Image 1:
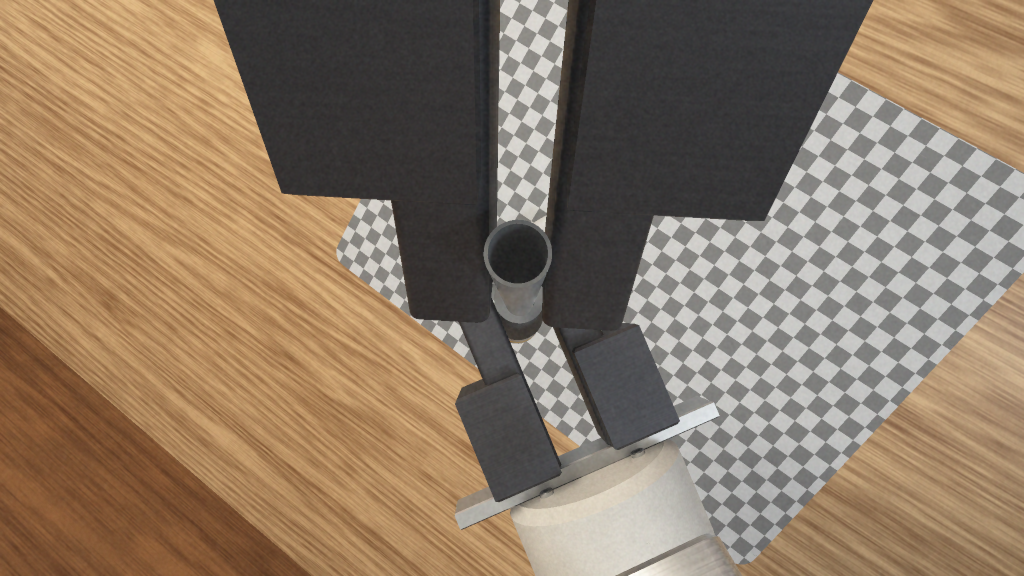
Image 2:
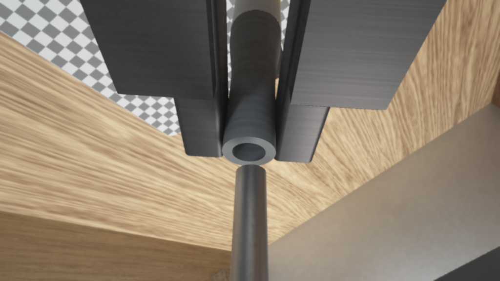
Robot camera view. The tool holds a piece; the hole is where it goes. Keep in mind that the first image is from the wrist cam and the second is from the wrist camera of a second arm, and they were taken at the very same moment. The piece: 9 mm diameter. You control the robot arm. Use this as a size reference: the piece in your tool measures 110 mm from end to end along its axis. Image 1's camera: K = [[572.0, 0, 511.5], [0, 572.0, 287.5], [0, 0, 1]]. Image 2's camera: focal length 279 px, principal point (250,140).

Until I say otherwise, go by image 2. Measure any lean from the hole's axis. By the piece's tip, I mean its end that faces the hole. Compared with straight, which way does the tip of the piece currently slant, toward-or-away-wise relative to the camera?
Away from the camera
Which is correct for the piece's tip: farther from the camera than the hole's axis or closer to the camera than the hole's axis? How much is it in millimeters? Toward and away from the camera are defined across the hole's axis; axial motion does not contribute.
closer, 2 mm
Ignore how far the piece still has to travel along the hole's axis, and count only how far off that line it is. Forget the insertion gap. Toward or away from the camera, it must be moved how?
Away from the camera
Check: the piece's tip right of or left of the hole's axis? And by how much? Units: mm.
right, 1 mm
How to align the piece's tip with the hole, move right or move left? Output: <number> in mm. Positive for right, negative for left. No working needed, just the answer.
-1
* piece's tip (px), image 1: (519,302)
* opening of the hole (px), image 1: (519,297)
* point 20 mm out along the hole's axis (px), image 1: (520,290)
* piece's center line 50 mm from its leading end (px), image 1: (519,289)
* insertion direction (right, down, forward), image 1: [0.00, 0.13, 0.99]
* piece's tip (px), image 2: (250,172)
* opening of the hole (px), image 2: (248,152)
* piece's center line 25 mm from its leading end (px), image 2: (249,262)
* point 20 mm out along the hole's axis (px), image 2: (245,212)
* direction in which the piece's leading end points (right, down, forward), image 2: [0.02, -0.79, 0.62]
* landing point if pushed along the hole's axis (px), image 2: (252,149)
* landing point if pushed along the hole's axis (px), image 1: (519,304)
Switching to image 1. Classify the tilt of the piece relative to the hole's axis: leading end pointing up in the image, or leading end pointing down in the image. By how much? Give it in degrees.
up, 2.8 deg
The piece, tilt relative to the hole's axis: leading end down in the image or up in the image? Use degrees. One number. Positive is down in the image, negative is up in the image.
-2.8
